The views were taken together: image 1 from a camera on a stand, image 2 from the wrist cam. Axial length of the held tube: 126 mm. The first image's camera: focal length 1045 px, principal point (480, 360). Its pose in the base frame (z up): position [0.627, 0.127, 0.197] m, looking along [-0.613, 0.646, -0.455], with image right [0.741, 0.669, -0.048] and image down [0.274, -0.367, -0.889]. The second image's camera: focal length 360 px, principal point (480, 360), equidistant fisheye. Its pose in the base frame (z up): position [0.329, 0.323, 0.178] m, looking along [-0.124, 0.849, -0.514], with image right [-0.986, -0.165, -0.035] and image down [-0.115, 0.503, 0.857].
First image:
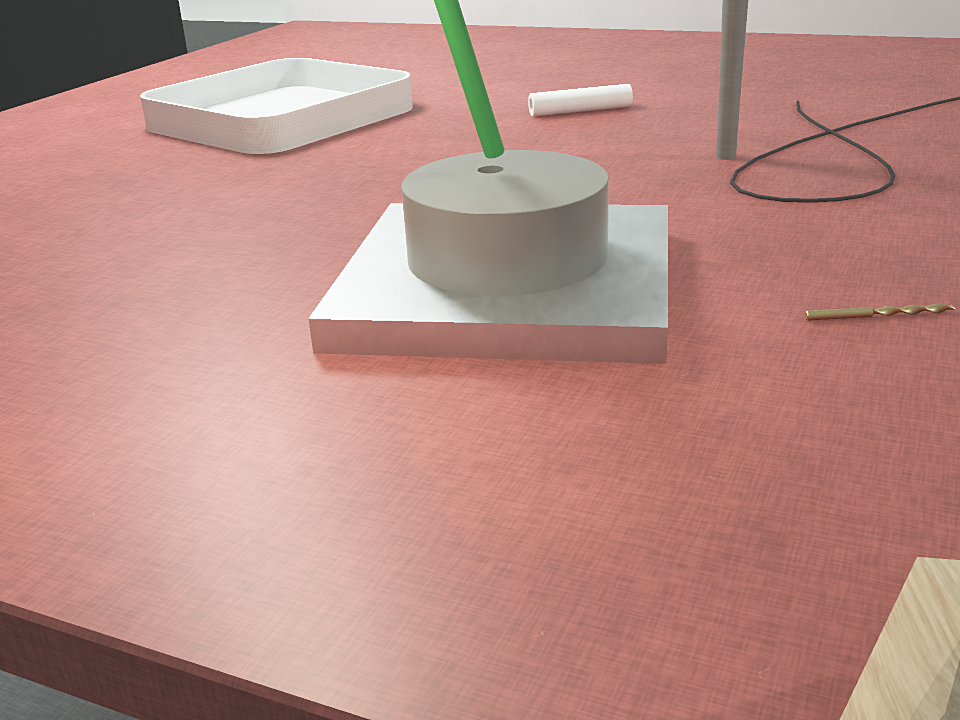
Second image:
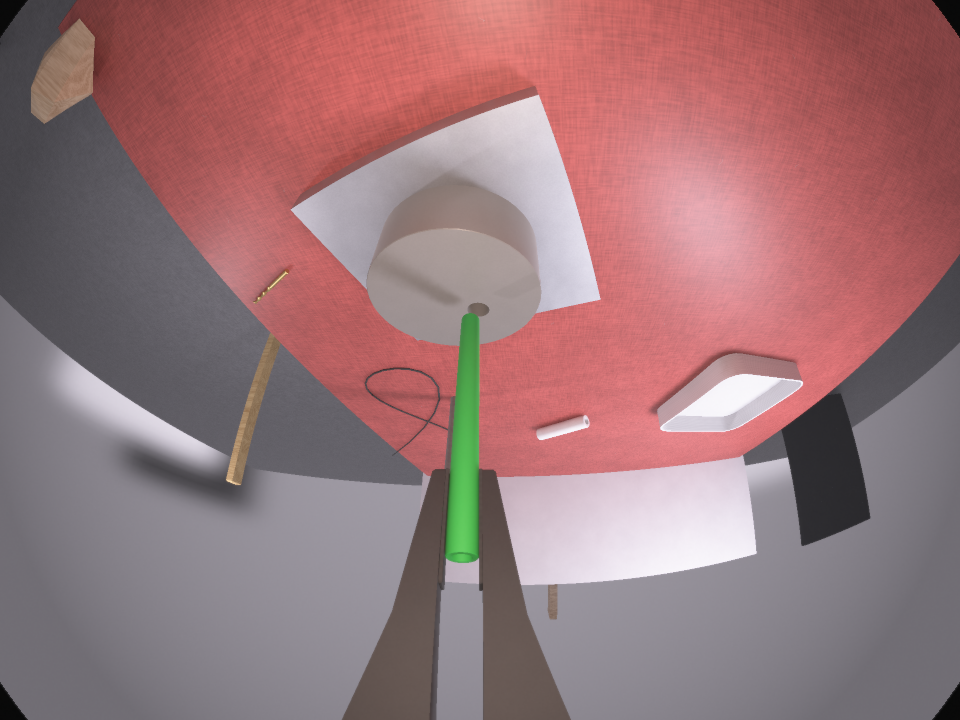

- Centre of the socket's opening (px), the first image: (490, 169)
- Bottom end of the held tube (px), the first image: (494, 152)
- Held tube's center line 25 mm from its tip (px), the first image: (479, 105)
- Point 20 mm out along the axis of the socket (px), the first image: (488, 126)
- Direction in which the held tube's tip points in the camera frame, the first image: [0.27, 0.68, 0.68]
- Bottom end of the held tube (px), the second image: (470, 320)
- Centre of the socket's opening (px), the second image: (478, 309)
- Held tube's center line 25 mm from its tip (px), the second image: (469, 348)
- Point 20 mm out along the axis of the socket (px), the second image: (476, 339)
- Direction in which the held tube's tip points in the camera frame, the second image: [0.00, -0.61, 0.79]
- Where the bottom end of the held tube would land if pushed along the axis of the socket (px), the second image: (471, 307)
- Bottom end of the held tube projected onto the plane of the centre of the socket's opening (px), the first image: (495, 171)

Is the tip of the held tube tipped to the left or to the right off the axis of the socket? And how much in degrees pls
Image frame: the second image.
1° left

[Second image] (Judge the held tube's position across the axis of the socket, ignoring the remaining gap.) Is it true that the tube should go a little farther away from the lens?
Yes

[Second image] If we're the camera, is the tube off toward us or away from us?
toward us

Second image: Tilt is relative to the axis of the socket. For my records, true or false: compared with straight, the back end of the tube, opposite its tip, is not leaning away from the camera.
True

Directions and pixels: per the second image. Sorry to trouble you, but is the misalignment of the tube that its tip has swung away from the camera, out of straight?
Yes
